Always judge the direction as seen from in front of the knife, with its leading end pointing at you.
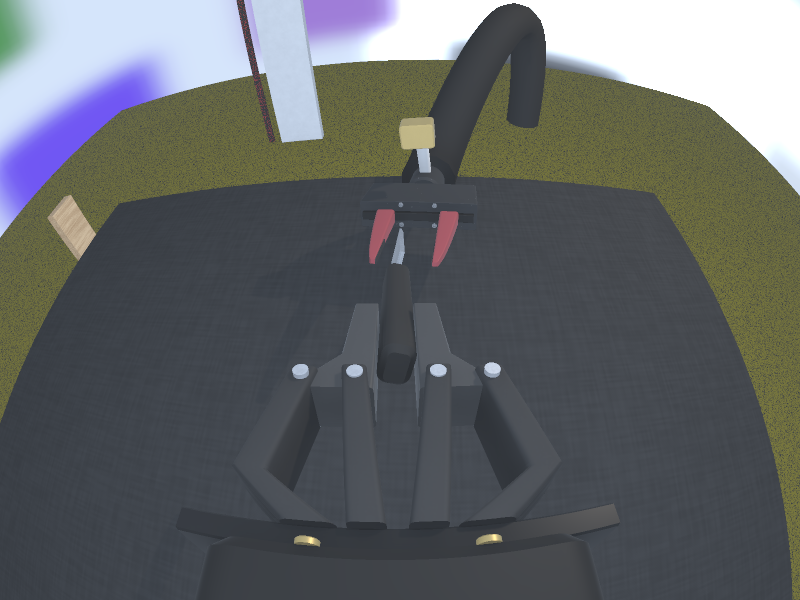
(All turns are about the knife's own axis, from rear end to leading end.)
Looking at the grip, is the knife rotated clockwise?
No

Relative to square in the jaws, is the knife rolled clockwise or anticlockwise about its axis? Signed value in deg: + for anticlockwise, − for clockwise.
13
